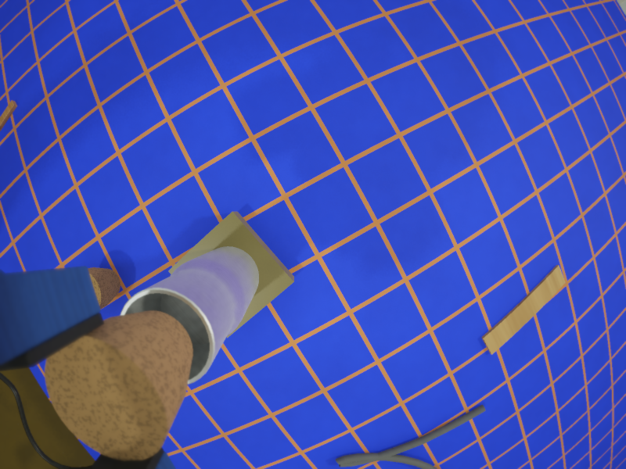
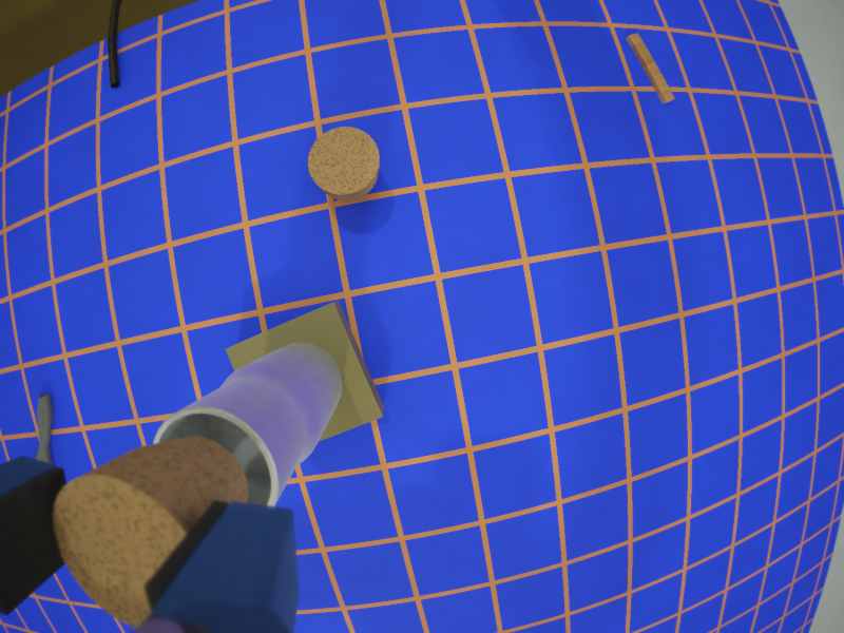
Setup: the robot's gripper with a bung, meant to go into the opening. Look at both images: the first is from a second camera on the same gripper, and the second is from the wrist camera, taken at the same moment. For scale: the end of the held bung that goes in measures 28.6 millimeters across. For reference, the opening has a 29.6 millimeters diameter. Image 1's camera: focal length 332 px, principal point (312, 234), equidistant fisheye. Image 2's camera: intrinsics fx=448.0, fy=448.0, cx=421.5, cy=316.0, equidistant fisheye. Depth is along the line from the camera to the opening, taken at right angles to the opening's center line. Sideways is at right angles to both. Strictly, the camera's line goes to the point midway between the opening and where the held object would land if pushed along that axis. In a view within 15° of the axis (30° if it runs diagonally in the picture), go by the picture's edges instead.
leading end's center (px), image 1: (158, 345)
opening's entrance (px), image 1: (163, 340)
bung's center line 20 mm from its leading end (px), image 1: (128, 375)
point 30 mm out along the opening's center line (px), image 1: (118, 385)
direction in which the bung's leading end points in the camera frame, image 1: [-0.06, -0.06, 1.00]
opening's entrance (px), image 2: (210, 474)
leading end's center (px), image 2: (202, 482)
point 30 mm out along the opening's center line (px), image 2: (149, 537)
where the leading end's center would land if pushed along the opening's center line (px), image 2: (210, 474)
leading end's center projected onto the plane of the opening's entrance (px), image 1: (163, 340)
